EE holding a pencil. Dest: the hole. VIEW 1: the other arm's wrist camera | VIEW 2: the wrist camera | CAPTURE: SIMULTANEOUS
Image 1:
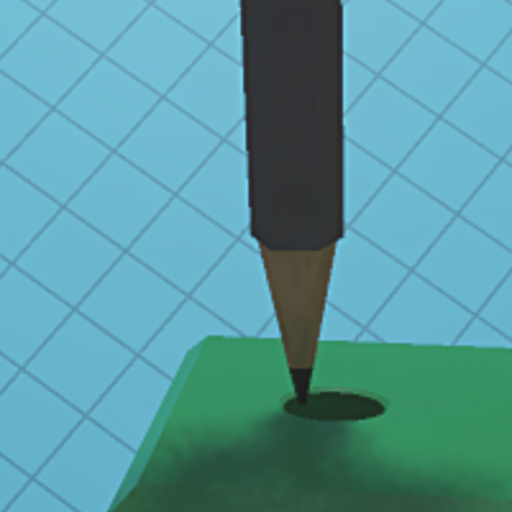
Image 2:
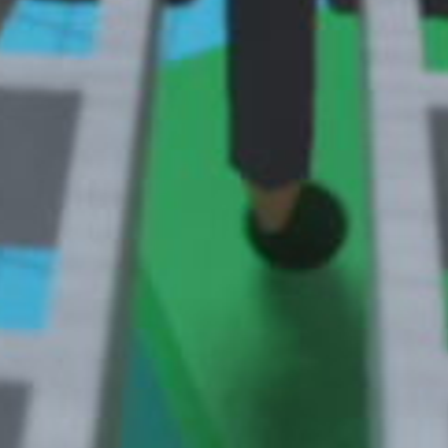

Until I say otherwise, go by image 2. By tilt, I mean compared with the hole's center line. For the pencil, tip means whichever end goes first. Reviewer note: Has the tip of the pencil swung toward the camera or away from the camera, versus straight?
The tip has swung 8° away from the camera.
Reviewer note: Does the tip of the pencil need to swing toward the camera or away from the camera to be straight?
The tip needs to swing 8° toward the camera.
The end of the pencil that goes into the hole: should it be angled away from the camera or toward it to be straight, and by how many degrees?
Toward the camera, 8°
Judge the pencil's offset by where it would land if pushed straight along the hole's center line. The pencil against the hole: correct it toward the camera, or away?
away
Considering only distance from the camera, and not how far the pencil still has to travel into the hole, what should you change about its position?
Move it farther from the camera
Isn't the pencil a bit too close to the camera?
Yes
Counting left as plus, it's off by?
2.0 mm
